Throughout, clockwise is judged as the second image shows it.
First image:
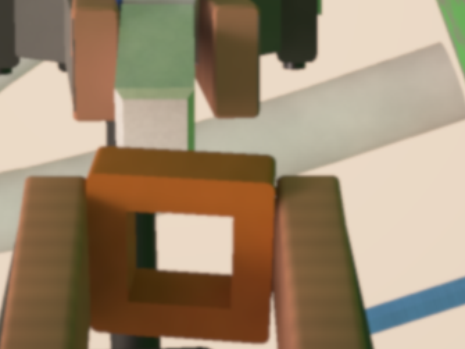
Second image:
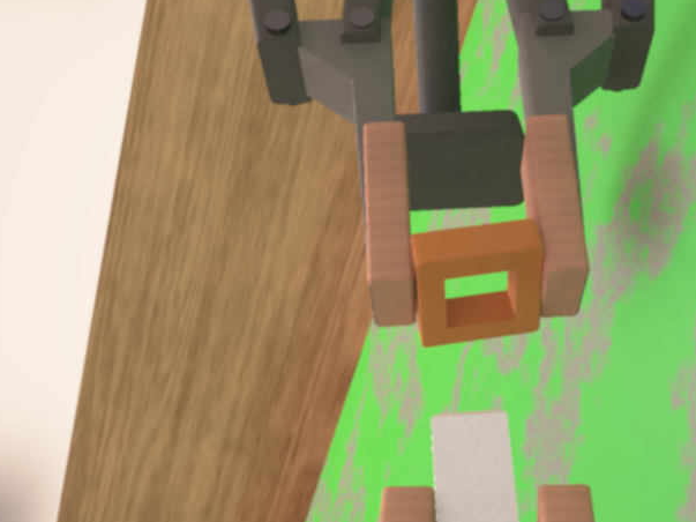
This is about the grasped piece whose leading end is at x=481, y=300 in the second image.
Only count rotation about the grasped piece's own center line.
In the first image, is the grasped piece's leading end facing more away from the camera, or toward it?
Away
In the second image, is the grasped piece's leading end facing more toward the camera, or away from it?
Toward
